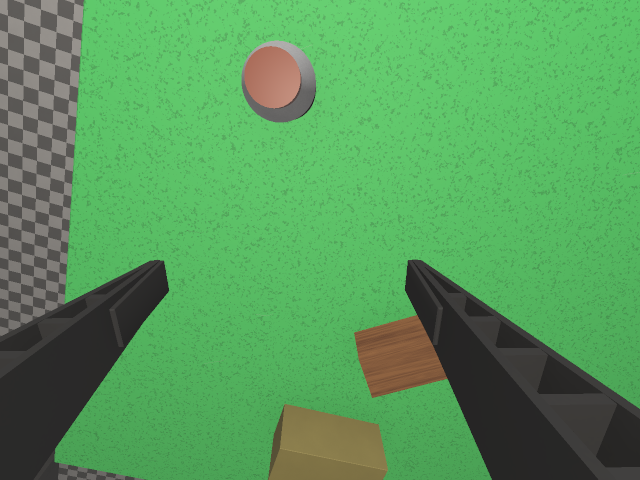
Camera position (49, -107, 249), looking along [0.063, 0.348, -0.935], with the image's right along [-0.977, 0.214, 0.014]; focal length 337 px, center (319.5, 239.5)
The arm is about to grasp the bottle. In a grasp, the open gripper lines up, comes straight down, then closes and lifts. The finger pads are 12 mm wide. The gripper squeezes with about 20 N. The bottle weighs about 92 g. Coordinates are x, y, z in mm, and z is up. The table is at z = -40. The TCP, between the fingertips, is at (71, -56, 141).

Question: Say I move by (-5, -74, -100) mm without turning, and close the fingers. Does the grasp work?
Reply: Yes

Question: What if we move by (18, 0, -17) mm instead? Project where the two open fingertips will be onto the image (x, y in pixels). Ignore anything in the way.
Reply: (142, 265) and (352, 265)

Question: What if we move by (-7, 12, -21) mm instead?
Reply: (213, 275) and (413, 275)

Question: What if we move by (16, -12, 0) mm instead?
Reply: (111, 254) and (357, 254)
